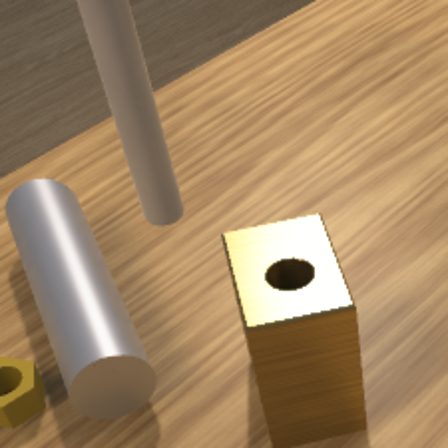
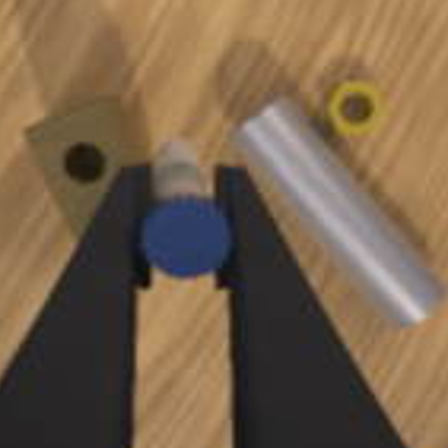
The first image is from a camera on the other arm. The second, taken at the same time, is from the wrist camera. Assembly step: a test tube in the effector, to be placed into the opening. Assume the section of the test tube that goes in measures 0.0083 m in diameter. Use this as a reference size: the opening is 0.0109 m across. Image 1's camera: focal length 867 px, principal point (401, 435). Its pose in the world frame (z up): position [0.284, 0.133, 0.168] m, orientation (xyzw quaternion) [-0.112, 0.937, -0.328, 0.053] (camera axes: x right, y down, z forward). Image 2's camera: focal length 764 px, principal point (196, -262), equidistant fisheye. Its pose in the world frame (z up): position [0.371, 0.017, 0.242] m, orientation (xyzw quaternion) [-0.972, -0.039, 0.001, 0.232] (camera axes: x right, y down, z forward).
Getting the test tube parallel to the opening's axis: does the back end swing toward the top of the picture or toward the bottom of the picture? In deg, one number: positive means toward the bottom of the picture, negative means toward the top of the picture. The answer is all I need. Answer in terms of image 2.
-2.3
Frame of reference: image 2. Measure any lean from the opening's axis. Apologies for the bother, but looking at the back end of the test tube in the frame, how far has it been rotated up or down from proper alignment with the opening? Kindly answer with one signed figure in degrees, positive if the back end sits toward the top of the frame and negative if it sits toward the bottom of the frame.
-2.3°
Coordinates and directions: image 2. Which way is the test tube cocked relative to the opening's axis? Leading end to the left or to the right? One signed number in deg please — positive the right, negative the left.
-1.2
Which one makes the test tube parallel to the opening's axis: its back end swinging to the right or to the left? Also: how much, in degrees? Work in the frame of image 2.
1.2 deg left
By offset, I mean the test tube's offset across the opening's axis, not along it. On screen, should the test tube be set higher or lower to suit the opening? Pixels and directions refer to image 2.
lower
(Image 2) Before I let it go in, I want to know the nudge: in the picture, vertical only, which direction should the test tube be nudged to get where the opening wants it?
Down
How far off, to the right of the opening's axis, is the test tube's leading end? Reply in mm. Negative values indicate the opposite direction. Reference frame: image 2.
23.3
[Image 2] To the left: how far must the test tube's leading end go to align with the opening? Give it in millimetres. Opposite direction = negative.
23.3
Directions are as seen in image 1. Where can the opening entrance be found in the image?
(290, 274)
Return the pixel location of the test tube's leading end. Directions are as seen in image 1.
(165, 215)
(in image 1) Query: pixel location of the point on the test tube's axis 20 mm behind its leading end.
(138, 125)
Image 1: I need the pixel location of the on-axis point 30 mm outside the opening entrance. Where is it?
(270, 154)
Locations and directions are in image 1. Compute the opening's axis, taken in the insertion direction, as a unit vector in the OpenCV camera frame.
[0.03, 0.63, 0.78]
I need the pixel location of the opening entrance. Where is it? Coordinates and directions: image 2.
(84, 163)
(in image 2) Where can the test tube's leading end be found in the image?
(176, 153)
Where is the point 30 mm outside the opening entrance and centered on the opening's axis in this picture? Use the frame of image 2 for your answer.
(66, 174)
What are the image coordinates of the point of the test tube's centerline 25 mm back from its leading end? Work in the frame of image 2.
(178, 168)
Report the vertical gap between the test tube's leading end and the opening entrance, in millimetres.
16.8
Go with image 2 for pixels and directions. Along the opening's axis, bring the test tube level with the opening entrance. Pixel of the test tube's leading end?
(177, 148)
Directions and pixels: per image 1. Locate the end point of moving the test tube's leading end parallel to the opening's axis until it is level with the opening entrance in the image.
(183, 277)
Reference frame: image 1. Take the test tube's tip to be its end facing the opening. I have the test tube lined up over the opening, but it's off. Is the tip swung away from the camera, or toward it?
Toward the camera.
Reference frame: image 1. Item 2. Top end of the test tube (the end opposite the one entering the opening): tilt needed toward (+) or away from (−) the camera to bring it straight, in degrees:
2.6°
